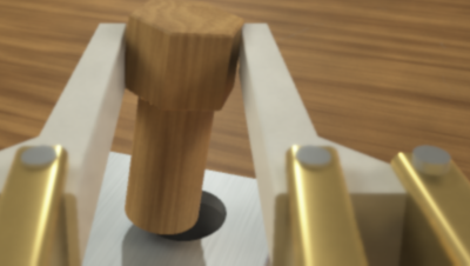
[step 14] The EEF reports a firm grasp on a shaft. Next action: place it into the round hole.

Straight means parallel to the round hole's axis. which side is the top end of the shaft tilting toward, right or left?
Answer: right
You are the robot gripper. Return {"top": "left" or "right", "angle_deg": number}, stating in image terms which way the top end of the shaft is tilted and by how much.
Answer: {"top": "right", "angle_deg": 10}
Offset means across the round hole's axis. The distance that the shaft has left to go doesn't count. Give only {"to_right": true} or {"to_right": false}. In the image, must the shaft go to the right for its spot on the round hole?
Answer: {"to_right": true}
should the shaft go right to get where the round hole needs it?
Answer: yes
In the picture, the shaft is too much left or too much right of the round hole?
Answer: Too much left
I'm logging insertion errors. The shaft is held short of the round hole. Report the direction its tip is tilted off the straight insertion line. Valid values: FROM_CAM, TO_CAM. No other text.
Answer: TO_CAM
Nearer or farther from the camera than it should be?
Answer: nearer
